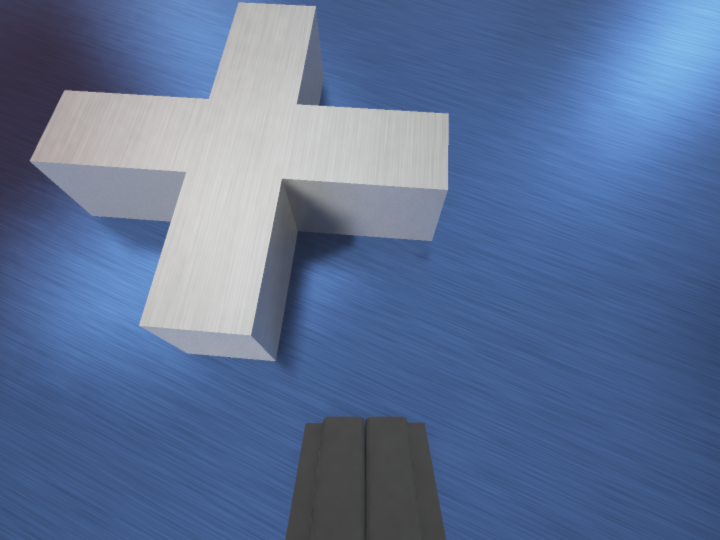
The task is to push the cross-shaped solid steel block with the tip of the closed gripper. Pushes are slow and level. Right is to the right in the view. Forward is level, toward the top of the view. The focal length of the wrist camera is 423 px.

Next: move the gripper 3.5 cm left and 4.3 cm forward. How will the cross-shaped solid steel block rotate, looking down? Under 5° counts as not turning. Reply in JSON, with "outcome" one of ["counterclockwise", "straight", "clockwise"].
{"outcome": "clockwise"}
